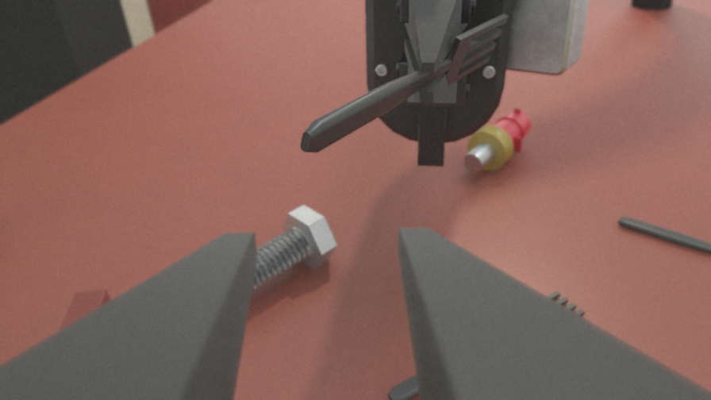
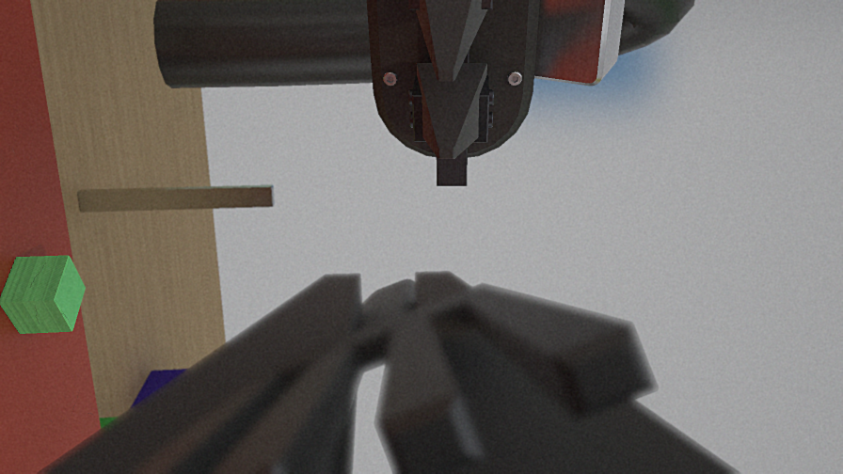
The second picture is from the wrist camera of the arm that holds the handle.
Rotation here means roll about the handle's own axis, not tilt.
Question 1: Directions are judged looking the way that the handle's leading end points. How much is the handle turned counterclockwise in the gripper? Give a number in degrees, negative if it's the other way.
20

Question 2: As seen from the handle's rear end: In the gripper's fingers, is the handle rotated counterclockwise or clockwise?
Counterclockwise

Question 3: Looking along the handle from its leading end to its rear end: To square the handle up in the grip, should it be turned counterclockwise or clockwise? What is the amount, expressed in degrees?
20° counterclockwise

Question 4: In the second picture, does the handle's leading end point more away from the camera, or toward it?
Away

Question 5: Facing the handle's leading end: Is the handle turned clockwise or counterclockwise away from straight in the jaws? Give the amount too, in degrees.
20° clockwise
